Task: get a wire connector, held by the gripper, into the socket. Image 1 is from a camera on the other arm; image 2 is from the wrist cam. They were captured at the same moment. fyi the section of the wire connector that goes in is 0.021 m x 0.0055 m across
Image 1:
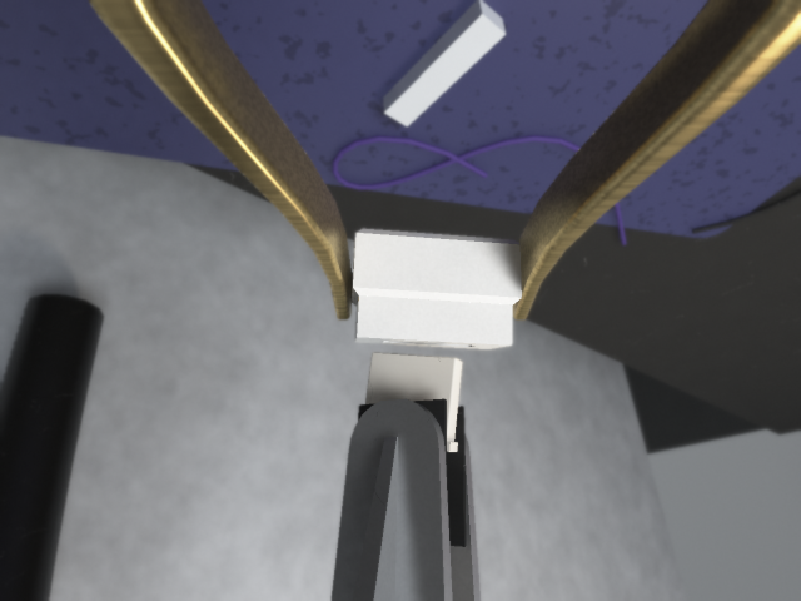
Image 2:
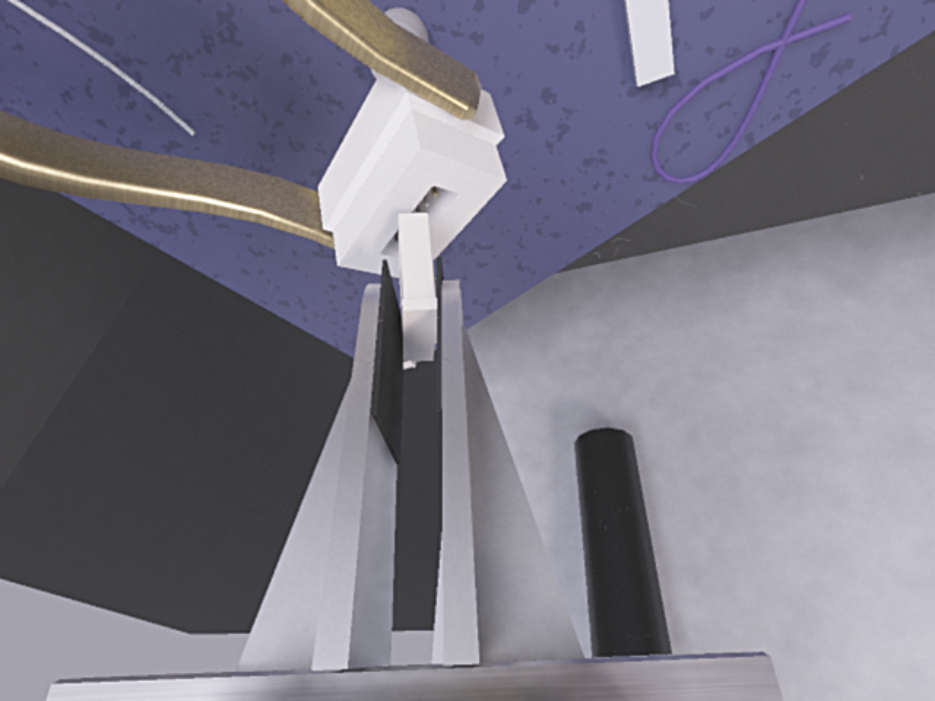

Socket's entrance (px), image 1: (428, 343)
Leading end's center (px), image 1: (416, 356)
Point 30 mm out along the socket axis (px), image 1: (423, 476)
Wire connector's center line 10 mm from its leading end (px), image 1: (411, 399)
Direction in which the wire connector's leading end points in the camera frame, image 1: [0.12, -0.97, 0.22]
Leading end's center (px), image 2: (412, 246)
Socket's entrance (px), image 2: (416, 225)
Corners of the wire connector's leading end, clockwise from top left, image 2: (398, 212), (428, 212), (424, 273), (399, 274)
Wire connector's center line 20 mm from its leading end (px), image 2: (419, 337)
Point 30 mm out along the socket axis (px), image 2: (446, 361)
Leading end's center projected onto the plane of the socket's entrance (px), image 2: (410, 234)
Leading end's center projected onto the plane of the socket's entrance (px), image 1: (417, 343)

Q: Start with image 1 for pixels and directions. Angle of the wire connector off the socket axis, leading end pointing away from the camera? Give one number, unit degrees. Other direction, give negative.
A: 5

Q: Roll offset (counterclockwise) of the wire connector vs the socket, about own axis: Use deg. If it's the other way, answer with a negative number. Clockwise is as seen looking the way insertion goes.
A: 29

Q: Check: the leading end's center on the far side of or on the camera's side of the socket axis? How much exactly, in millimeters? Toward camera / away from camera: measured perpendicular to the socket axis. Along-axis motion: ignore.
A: 0 mm

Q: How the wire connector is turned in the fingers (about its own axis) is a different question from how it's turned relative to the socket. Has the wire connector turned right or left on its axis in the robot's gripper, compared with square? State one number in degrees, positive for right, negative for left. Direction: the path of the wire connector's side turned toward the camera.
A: 8

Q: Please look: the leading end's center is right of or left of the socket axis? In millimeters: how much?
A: Left, 3 mm

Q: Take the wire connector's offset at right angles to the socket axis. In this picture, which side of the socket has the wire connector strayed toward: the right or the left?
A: It has strayed toward the left.

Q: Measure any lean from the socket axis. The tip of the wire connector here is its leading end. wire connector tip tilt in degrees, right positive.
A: 4

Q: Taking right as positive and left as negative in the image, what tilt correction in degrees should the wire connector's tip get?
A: -4°
